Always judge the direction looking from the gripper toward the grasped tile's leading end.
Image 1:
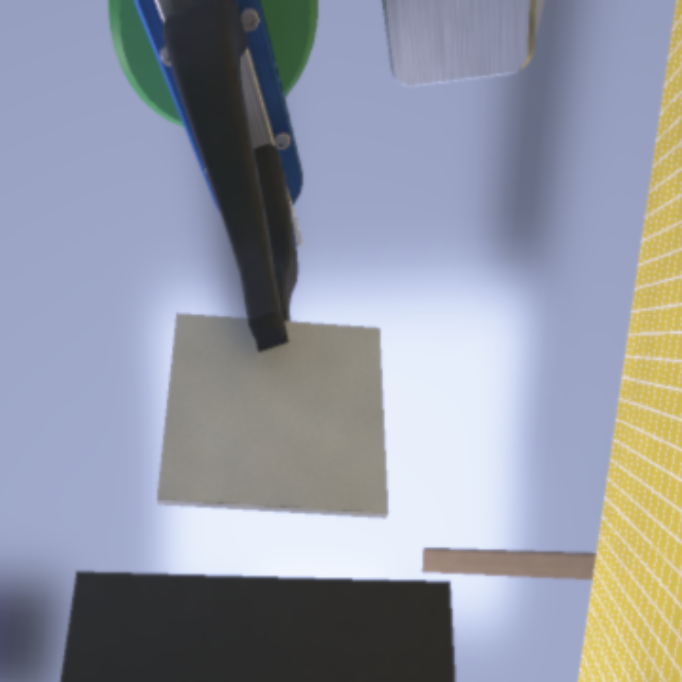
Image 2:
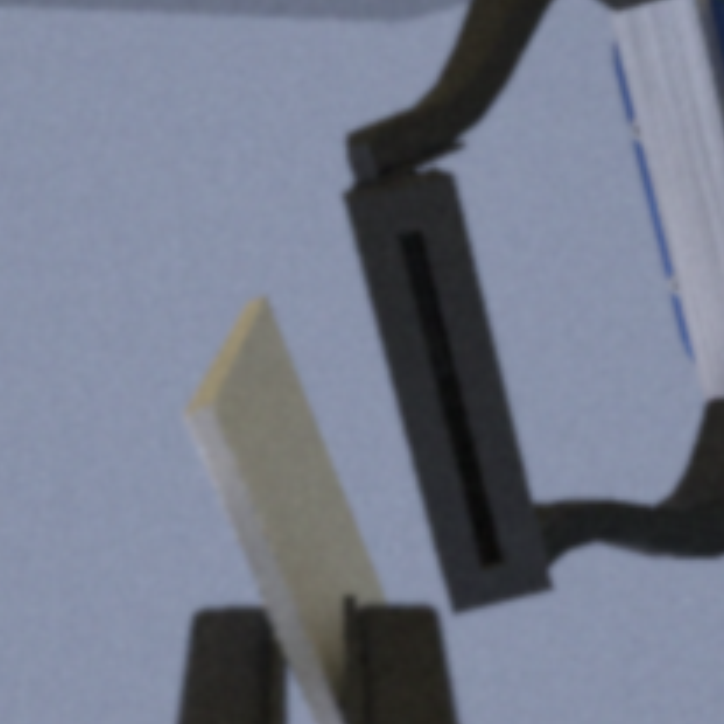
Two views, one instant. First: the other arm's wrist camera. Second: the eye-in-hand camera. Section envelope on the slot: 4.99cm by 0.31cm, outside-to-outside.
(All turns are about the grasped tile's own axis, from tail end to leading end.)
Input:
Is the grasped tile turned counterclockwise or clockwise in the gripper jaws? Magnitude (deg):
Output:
Counterclockwise, 20°
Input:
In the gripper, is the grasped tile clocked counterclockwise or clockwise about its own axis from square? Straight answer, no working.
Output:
Counterclockwise
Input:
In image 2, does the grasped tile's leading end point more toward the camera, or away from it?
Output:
Away
